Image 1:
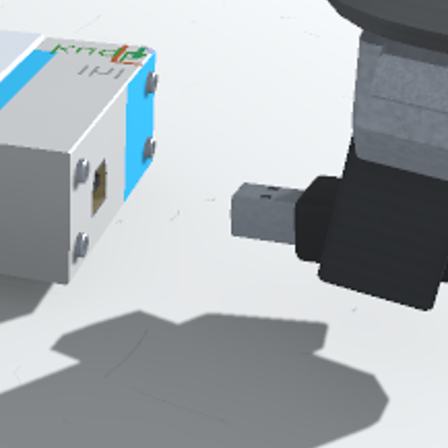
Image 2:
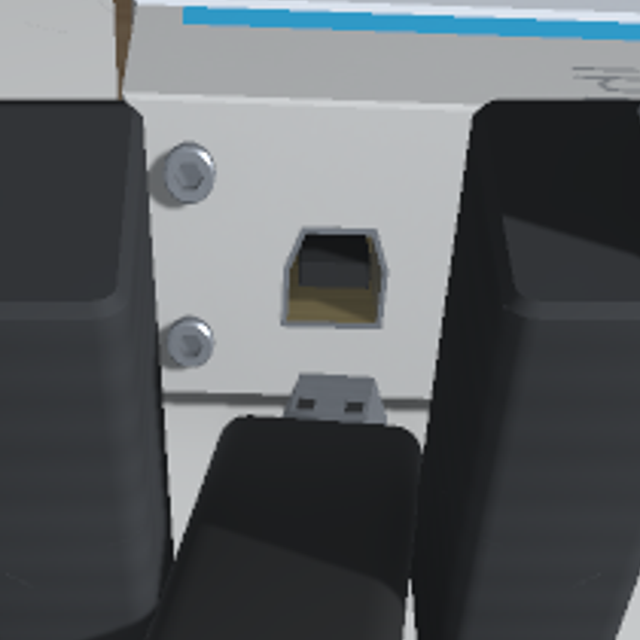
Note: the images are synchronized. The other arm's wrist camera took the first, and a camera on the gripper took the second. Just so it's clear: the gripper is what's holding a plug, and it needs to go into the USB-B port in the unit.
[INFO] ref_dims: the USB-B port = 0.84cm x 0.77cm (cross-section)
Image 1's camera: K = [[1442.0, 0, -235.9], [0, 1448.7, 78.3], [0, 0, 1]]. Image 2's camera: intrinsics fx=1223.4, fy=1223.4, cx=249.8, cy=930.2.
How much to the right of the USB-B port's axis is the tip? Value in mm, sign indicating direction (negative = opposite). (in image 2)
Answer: -1.2
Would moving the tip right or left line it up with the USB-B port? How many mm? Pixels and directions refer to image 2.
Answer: 1.2 mm right
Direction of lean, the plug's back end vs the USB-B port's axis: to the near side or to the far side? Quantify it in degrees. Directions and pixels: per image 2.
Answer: 6° to the near side
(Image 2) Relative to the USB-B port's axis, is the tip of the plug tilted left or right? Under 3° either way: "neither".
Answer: Right
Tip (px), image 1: (238,207)
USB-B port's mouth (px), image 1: (99,186)
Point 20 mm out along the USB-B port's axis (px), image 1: (209,202)
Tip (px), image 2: (335,421)
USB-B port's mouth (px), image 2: (335,279)
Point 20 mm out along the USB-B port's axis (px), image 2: (347,391)
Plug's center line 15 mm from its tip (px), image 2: (313,515)
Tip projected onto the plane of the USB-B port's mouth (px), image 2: (321,274)
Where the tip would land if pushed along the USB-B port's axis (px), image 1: (97,187)
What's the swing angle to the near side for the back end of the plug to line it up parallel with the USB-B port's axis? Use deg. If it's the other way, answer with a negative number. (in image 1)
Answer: -10
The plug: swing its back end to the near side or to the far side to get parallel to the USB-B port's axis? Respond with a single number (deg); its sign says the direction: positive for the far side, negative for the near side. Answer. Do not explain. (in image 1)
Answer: +10
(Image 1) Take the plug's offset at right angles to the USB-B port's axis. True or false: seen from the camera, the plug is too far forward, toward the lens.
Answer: True
